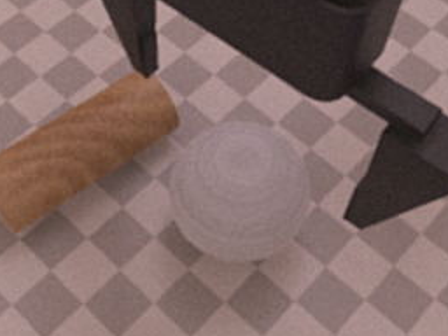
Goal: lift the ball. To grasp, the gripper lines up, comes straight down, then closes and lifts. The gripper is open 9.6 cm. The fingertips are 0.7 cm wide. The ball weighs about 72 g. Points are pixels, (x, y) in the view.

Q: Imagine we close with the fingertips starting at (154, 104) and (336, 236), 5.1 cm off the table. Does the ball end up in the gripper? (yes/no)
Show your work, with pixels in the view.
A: Way in: clear.
The fingers overlap it by 1.1 cm from their tips.
They meet a corner or a slope.
That's too steep for friction to hold.
Answer: no
